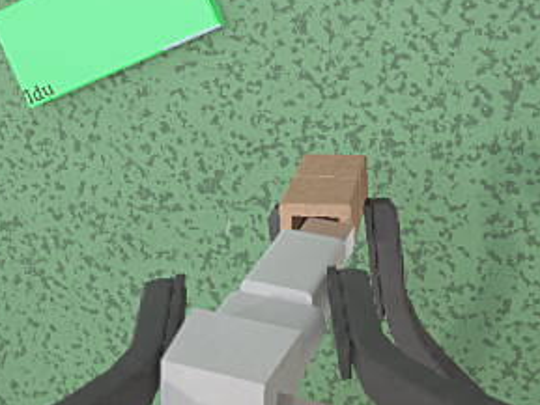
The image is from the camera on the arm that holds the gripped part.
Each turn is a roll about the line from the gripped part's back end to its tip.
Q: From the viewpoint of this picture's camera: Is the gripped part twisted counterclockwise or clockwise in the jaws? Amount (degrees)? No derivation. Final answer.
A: 5.3° clockwise
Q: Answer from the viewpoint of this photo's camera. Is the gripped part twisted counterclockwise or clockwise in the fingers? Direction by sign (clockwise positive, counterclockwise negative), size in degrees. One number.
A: 5.3
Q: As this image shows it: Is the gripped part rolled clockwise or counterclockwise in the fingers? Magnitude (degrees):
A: 5.3° clockwise
